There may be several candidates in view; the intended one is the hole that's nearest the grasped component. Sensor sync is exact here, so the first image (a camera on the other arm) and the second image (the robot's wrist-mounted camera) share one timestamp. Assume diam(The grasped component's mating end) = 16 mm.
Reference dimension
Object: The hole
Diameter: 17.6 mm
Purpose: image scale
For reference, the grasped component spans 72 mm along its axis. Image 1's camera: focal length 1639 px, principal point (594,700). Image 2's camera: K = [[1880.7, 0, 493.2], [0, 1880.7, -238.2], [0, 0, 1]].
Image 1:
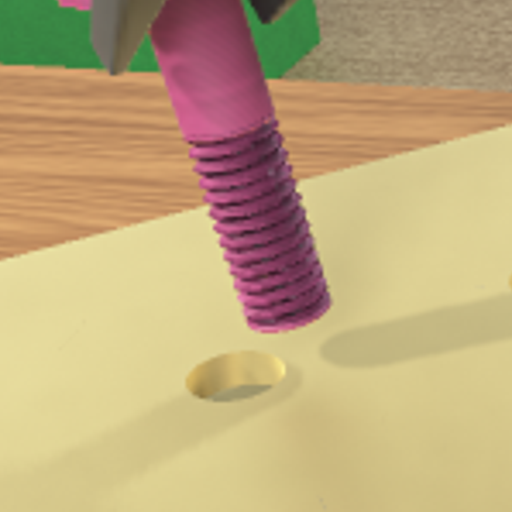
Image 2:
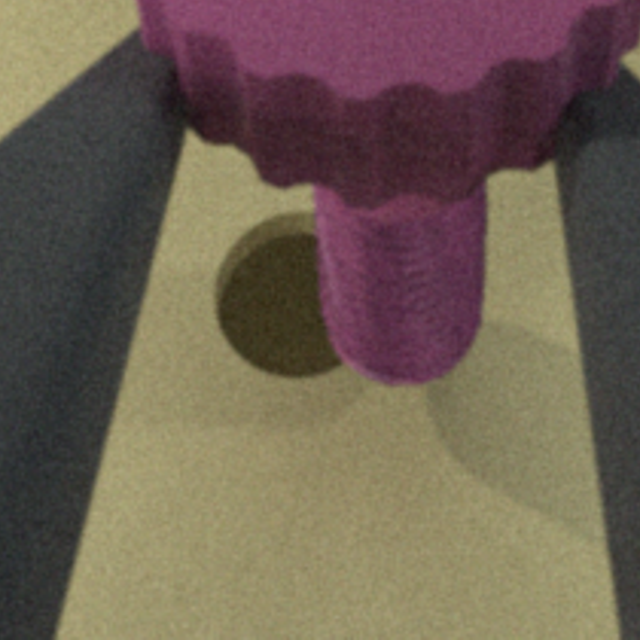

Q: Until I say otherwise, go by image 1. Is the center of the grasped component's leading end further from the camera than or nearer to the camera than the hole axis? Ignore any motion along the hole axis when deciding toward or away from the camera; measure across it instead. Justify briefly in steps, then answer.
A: Image 1: leading end at (290,314), hole at (235,375)
Image 2: leading end at (404,312), hole at (299,292)
Let g be the gap along the axis, d the offset away from image 1's camera, and s the offset to the right in image 1
s ≈ 11.6 mm
In image 1 it looks 8.6 mm out along the axis: 0.88 g + 0.47 d - 0.01 s = 8.6
In image 2 it looks 10.1 mm across the axis (right is positive): 0.62 d + 0.78 s = 10.1
Solving: g = 9.0 mm, d = 1.7 mm
So: further

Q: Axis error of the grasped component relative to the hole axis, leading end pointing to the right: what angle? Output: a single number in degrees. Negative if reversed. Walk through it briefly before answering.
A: Leading end at (290,314)
50 mm back along its center line: (196,20)
If it were straight, that would be at (232,21)
The difference has a component of 34.7 px to the left
At about 6.49 px/mm, that's 34.7 / 6.49 = 5.3 mm
Its rear end leans asin(5.3 / 50) = 6° that way, so its leading end points to the right
So: 6

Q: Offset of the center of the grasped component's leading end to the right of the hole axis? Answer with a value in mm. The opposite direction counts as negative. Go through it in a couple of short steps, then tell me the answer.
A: Leading end at (290,314), hole at (235,375)
Gap along the axis ≈ 9.0 mm
Pushed straight in, it lands at (299,359)
Its miss has a component of 65.8 px to the right
Scale that way ≈ 5.7 px/mm
Offset = 65.8 / 5.7 = 11.5 mm
So: 11.5

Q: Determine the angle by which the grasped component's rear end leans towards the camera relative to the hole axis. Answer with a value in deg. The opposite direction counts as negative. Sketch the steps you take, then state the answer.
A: If it were straight, the grasped component would be seen about 63° from end-on
It's seen about 69° from end-on
Its rear end leans 69 - 63 = 6° further from the camera, so its leading end points nearer to the camera
So: -6
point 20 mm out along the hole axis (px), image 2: (295,226)
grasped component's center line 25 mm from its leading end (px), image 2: (400,189)
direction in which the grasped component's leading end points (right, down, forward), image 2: [-0.02, 0.66, 0.75]
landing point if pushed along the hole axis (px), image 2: (401,339)

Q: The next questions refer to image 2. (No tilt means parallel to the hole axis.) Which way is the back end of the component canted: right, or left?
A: It's canted left.

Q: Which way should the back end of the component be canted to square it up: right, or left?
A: It should be canted right.
